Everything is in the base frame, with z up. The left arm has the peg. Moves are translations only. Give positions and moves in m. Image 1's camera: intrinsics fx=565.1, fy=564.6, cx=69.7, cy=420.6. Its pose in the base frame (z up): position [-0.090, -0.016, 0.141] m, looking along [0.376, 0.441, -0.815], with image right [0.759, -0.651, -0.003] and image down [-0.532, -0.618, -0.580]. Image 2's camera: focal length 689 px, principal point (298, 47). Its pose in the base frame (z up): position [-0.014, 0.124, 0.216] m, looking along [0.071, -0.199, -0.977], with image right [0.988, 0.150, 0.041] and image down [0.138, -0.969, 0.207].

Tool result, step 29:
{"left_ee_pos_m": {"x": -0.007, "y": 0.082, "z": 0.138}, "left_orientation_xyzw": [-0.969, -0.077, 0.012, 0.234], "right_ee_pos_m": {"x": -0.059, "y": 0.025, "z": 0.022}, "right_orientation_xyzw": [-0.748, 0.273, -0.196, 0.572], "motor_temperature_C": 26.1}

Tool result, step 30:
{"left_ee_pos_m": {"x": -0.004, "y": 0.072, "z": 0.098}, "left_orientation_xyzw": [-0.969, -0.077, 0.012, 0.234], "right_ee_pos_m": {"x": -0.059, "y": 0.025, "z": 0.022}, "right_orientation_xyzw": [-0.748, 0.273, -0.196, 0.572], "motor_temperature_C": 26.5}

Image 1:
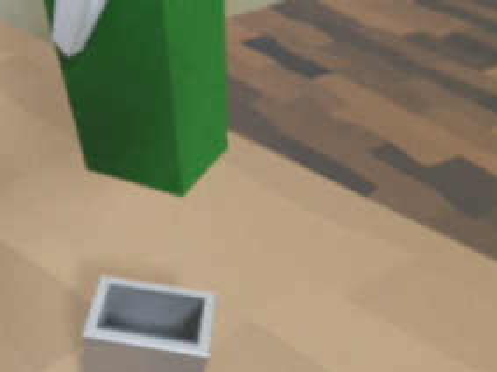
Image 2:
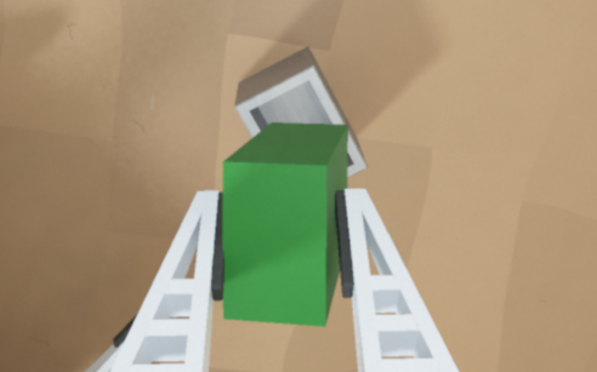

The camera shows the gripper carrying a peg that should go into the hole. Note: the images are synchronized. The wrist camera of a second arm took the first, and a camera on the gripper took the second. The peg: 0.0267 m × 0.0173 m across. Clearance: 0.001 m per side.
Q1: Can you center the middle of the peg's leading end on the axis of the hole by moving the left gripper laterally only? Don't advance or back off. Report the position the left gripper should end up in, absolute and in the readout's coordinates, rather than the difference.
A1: {"x": -0.003, "y": 0.067, "z": 0.098}
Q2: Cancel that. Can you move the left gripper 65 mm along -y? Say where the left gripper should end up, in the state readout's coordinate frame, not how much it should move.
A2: {"x": -0.004, "y": 0.007, "z": 0.098}
